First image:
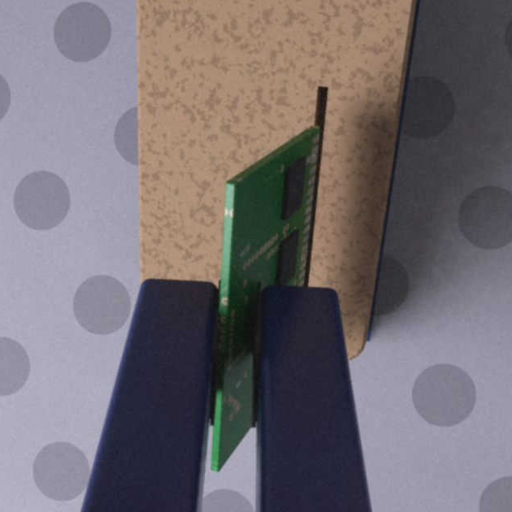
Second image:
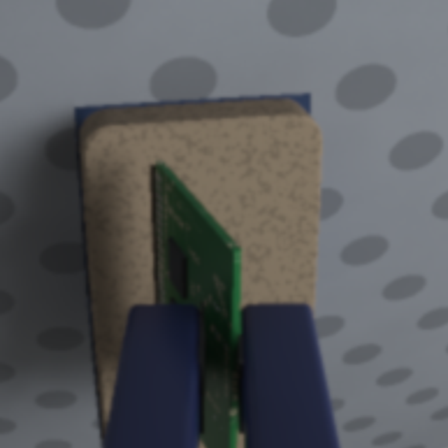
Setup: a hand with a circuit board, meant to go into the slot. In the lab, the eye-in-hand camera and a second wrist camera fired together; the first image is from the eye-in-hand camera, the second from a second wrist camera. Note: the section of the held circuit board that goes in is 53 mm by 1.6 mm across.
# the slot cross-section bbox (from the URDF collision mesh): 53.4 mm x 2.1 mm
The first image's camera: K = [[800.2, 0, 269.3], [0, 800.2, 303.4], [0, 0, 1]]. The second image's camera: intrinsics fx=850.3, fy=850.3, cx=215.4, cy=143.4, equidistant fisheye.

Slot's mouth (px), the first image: [310, 214]
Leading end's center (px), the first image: [303, 254]
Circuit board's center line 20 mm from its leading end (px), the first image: [267, 292]
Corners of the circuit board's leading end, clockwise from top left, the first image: [312, 128], [320, 129], [295, 364], [288, 362]
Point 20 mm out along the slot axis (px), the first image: [296, 253]
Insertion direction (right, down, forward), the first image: [0.17, -0.47, 0.87]
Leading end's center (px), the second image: [161, 274]
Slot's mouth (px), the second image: [158, 275]
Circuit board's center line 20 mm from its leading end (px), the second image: [194, 322]
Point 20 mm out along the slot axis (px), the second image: [169, 320]
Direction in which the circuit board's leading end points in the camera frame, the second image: [-0.37, -0.34, 0.86]
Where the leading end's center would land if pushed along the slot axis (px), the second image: [156, 254]
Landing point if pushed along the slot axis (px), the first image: [309, 236]

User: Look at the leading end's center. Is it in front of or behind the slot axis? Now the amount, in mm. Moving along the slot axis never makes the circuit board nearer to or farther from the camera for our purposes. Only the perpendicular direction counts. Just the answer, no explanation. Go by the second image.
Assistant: 5 mm in front

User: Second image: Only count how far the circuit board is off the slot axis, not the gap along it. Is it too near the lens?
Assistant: Yes

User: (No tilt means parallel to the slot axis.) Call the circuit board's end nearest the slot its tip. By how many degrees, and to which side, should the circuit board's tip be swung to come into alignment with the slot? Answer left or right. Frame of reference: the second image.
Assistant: 11 degrees, right

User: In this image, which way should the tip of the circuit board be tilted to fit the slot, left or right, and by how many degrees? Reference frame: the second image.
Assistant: Right, 11 degrees

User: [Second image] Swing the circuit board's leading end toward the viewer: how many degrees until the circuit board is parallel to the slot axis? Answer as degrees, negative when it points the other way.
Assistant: -4

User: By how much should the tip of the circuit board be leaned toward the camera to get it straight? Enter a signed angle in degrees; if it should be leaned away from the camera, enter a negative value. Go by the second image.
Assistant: -4°

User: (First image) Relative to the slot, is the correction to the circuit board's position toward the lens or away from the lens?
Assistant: Toward the lens

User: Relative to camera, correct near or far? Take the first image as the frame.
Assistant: Near
